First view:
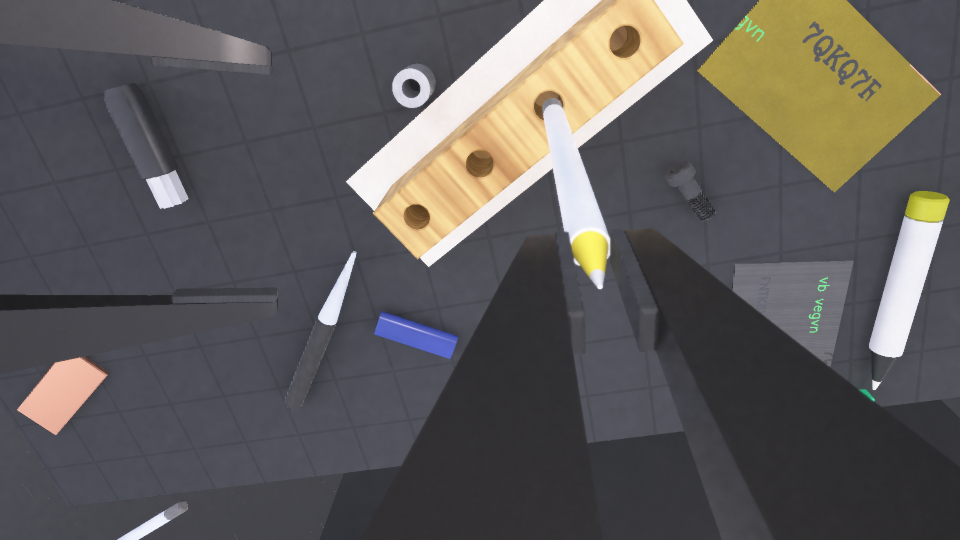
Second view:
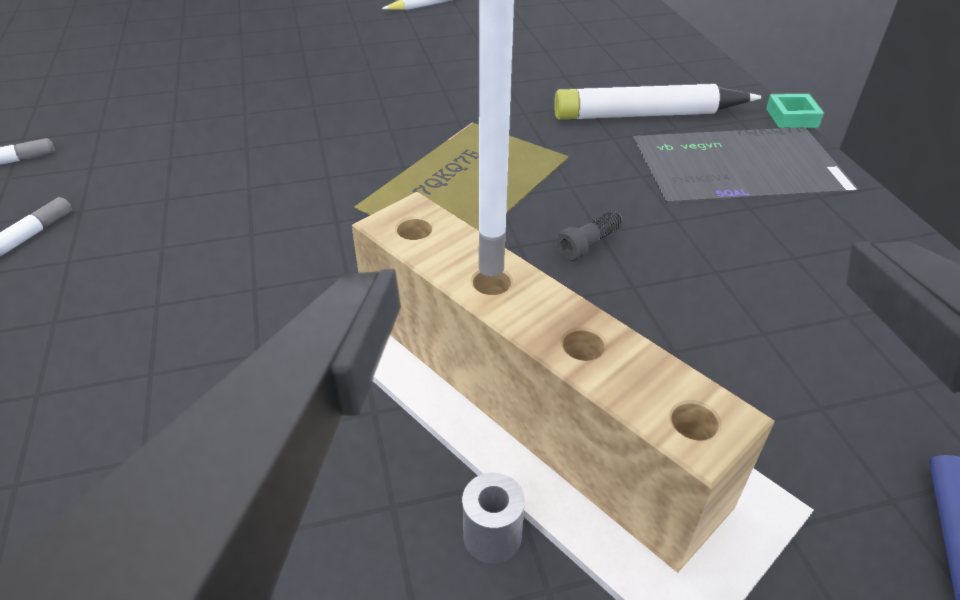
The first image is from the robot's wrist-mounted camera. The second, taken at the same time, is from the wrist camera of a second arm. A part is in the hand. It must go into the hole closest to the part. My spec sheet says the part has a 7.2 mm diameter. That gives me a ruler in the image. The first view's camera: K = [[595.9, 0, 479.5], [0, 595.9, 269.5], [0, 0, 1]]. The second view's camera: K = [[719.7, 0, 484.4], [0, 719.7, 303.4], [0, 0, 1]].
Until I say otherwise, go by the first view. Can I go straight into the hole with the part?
Yes. It's lined up and straight, so slide it straight in.
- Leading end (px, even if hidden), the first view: (551, 107)
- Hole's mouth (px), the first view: (548, 106)
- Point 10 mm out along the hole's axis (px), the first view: (549, 111)
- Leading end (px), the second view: (491, 270)
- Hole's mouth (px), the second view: (491, 280)
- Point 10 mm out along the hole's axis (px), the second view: (492, 253)
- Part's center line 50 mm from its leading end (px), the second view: (494, 107)
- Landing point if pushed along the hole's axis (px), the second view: (491, 278)
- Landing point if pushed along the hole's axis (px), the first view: (551, 106)
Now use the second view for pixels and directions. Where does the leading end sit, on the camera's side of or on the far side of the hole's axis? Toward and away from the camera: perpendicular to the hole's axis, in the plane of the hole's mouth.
Far side
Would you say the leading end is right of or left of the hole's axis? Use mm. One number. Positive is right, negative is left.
-0.2
